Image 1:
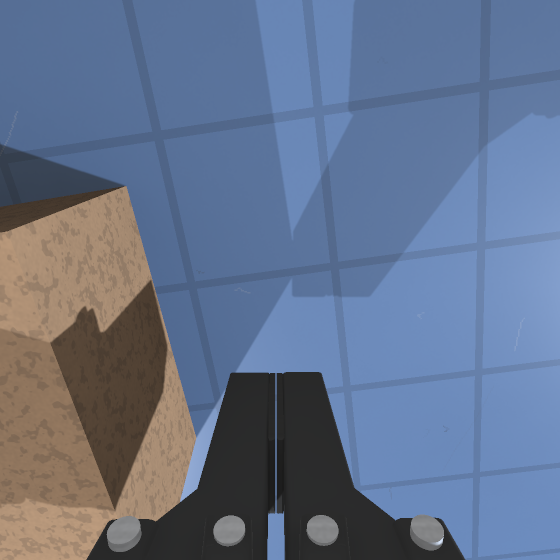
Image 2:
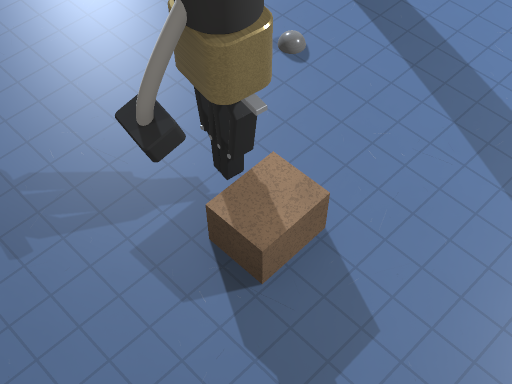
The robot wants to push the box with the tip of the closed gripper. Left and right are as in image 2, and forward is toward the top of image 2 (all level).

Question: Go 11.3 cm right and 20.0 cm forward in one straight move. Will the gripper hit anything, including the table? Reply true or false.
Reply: false
